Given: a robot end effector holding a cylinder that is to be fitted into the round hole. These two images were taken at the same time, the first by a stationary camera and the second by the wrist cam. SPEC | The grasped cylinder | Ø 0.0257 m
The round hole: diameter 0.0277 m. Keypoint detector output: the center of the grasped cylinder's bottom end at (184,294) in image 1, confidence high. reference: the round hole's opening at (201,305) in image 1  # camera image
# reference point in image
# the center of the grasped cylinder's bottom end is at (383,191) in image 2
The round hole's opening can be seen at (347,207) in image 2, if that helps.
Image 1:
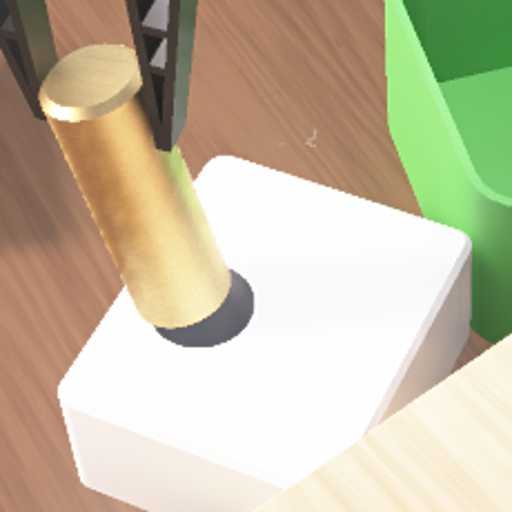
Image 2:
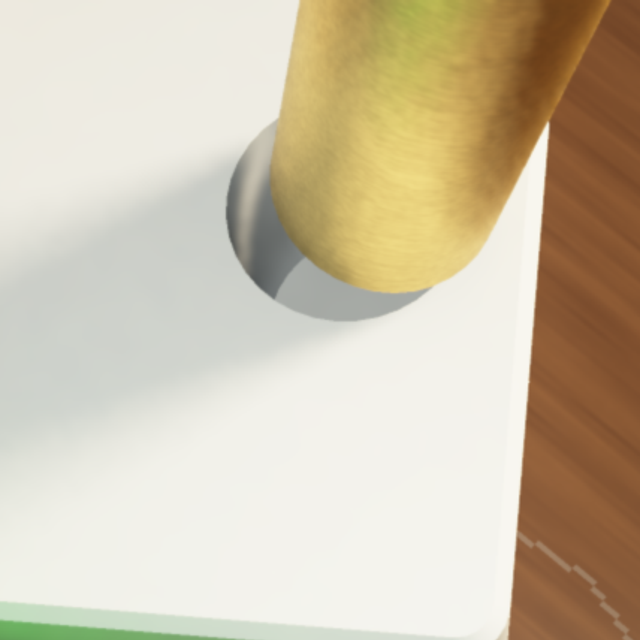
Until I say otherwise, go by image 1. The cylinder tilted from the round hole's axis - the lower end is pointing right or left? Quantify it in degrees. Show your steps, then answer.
Lower end at (184,294)
50 mm back along its center line: (125,157)
If it were straight, that would be at (163,165)
The difference has a component of 37.2 px left
At about 4.22 px/mm, that's 37.2 / 4.22 = 8.8 mm
Its rear end leans asin(8.8 / 50) = 10° that way, so its lower end points right
Final answer: 10° right

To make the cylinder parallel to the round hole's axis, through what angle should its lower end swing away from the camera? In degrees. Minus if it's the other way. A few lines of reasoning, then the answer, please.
Lower end at (184,294)
50 mm back along its center line: (125,157)
If it were straight, that would be at (163,165)
The difference has a component of 16.4 px away from the camera
At about 3.11 px/mm, that's 16.4 / 3.11 = 5.3 mm
Its rear end leans asin(5.3 / 50) = 6° that way, so its lower end points towards the camera
Final answer: +6

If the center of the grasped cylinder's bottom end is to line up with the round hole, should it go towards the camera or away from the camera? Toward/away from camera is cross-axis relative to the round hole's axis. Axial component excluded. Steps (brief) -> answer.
Image 1: lower end at (184,294), round hole at (201,305)
Image 2: lower end at (383,191), round hole at (347,207)
Let g be the gap along the axis, d the offset away from image 1's camera, and s the offset to the right in image 1
s ≈ -3.9 mm
In image 1 it looks 3.4 mm out along the axis: 0.62 g + 0.79 d = 3.4
In image 2 it looks 1.0 mm out along the axis: 0.43 g - 0.85 d - 0.29 s = 1.0
Solving: g = 3.2 mm, d = 1.8 mm
Final answer: Towards

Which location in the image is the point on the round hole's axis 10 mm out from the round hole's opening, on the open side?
(198,281)

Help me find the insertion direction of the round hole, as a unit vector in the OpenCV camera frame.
[0.04, 0.65, 0.76]

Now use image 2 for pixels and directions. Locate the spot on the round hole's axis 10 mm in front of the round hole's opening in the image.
(339,166)

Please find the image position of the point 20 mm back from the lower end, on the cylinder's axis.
(412,105)

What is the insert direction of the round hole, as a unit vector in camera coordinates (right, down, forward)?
[0.00, 0.22, 0.98]

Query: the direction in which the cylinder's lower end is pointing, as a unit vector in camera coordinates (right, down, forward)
[-0.21, 0.21, 0.96]

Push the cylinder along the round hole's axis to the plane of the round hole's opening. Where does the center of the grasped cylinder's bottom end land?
(385,204)

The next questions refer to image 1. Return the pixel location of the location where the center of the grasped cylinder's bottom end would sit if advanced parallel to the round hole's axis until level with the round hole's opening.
(185,302)
